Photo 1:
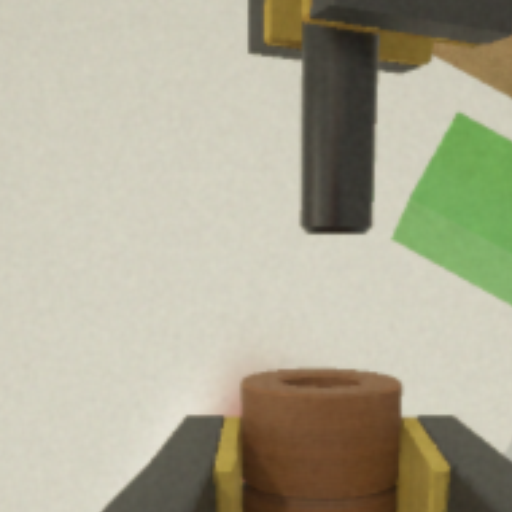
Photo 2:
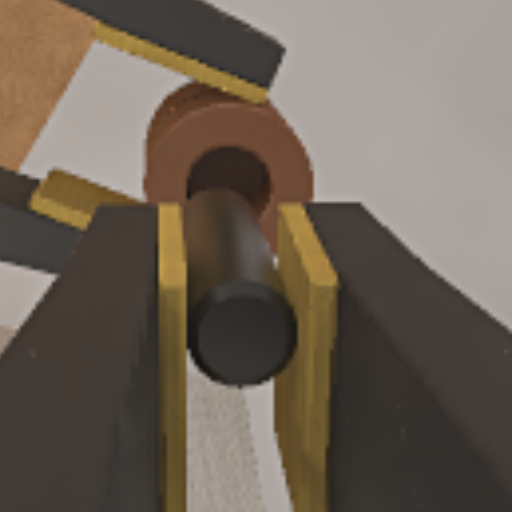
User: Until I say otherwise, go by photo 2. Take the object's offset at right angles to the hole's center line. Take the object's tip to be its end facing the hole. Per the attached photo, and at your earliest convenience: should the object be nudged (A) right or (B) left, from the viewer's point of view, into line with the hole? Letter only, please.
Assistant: A
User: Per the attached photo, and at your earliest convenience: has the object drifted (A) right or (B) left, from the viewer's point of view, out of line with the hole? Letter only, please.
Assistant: B
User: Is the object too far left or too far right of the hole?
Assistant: left
